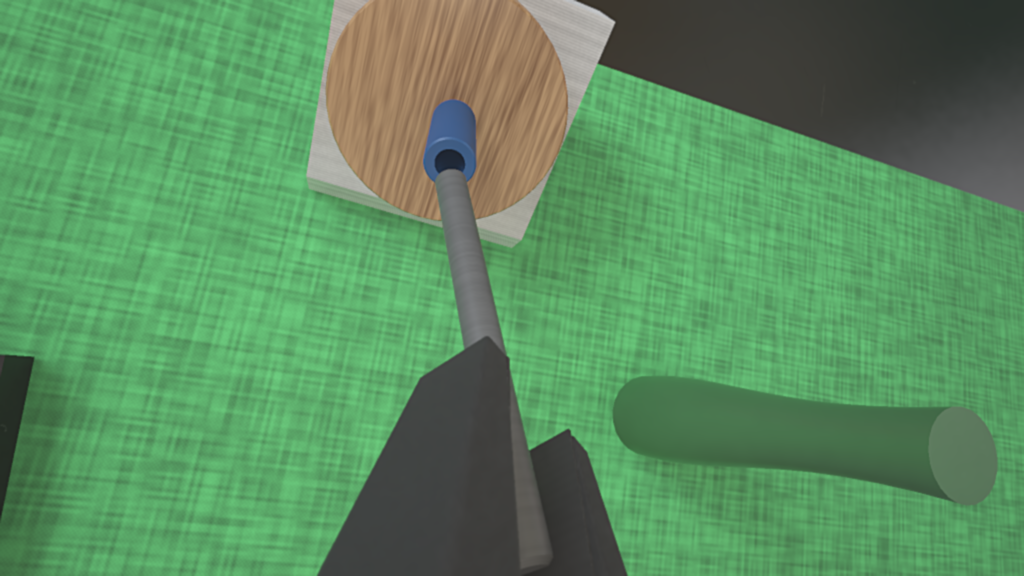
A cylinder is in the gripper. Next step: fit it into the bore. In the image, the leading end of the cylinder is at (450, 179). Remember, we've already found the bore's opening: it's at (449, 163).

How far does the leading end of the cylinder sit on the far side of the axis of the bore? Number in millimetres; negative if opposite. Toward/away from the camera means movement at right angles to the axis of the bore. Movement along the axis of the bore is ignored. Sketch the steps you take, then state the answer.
Tip at (450, 179), bore at (449, 163)
Gap along the axis ≈ 6.7 mm
Pushed straight in, it lands at (451, 167)
Its miss has a component of 3.2 px away from the camera
Scale that way ≈ 4.26 px/mm
Offset = 3.2 / 4.26 = 0.8 mm
So: 0.8
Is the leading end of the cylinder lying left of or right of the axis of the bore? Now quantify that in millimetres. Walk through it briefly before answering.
Tip at (450, 179), bore at (449, 163)
Gap along the axis ≈ 6.7 mm
Pushed straight in, it lands at (451, 167)
Its miss has a component of 1.9 px right
Scale that way ≈ 4.53 px/mm
Offset = 1.9 / 4.53 = 0.4 mm
So: 0.4 mm right
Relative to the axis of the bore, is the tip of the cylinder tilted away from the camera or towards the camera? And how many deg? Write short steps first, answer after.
Tip at (450, 179)
50 mm back along its center line: (492, 387)
If it were straight, that would be at (436, 327)
The difference has a component of 68.9 px away from the camera
At about 5.16 px/mm, that's 68.9 / 5.16 = 13.4 mm
Its back end leans asin(13.4 / 50) = 16° that way, so its tip points towards the camera
So: 16 degrees towards
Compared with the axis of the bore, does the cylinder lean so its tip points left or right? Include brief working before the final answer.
Tip at (450, 179)
50 mm back along its center line: (492, 387)
If it were straight, that would be at (436, 327)
The difference has a component of 65.6 px right
At about 6.9 px/mm, that's 65.6 / 6.9 = 9.5 mm
Its back end leans asin(9.5 / 50) = 11° that way, so its tip points left
So: Left
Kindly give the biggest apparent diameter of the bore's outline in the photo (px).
31
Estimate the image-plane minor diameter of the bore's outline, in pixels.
29
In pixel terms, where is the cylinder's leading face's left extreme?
(438, 179)
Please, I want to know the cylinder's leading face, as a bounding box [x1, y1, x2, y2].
[438, 170, 461, 188]
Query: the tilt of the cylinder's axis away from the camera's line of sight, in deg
40
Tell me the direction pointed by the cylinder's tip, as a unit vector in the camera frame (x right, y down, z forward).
[-0.20, -0.77, 0.60]
